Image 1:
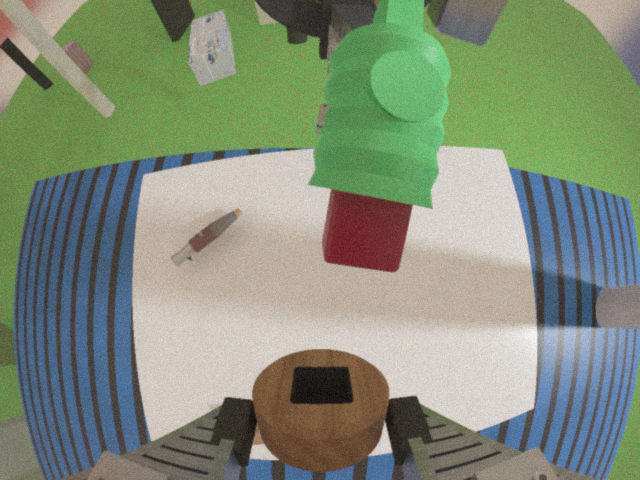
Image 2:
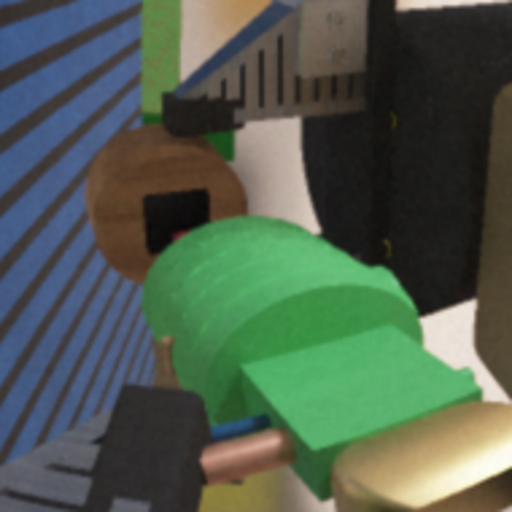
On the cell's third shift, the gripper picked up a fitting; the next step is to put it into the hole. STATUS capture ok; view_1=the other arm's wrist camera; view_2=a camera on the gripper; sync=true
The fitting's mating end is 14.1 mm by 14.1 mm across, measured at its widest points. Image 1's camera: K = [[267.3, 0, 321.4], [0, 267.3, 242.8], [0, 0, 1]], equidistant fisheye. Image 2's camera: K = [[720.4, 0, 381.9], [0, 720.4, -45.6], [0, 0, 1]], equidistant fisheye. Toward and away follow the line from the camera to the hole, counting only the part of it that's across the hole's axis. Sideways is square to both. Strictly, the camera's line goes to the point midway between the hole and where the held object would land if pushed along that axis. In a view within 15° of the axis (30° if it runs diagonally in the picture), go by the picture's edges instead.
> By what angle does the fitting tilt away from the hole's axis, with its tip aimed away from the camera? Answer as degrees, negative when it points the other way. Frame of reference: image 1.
+1
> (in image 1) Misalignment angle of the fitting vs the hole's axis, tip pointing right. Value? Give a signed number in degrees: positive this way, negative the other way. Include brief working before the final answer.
Tip at (356, 258)
50 mm back along its center line: (393, 31)
If it were straight, that would be at (353, 27)
The difference has a component of 39.4 px right
At about 4.63 px/mm, that's 39.4 / 4.63 = 8.5 mm
Its rear end leans asin(8.5 / 50) = 10° that way, so its tip points left
Final answer: -10
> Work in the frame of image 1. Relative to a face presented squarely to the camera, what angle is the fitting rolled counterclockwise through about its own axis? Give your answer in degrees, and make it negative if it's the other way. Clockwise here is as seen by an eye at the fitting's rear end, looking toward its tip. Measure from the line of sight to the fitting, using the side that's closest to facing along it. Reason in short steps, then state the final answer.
Across its tip, its midline runs from (323, 253) to (387, 262)
Square to the camera, that would run from (324, 251) to (388, 264)
So it's rolled about 12° counterclockwise
Final answer: +12
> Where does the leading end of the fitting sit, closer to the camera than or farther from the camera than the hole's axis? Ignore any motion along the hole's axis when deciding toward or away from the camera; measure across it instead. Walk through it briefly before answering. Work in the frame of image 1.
Image 1: tip at (356, 258), hole at (321, 383)
Image 2: tip at (217, 264), hole at (177, 222)
Let g be the gap along the axis, d the offset away from image 1's camera, and s the offset to the right in image 1
s ≈ 7.1 mm
In image 1 it looks 24.3 mm out along the axis: 0.75 g + 0.66 d - 0.05 s = 24.3
In image 2 it looks 2.4 mm across the axis (right is positive): -0.9 d + 0.44 s = 2.4
Solving: g = 32.2 mm, d = 0.8 mm
Final answer: farther
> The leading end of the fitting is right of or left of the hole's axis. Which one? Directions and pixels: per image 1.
right
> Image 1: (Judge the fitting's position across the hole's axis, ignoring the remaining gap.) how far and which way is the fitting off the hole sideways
7.1 mm right
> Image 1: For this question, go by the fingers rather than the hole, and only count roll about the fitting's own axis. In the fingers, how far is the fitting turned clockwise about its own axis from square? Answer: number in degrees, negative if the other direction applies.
-5
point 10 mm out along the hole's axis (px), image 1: (321, 351)
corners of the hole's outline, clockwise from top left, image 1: (294, 366), (348, 366), (354, 403), (289, 403)
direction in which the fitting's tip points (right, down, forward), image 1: [-0.16, 0.96, 0.21]
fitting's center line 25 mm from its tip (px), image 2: (269, 319)
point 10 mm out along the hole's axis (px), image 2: (189, 243)
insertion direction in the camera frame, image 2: [-0.47, -0.09, 0.87]
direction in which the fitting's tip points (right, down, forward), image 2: [-0.49, 0.08, 0.87]
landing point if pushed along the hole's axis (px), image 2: (174, 191)
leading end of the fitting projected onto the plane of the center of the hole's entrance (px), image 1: (350, 382)
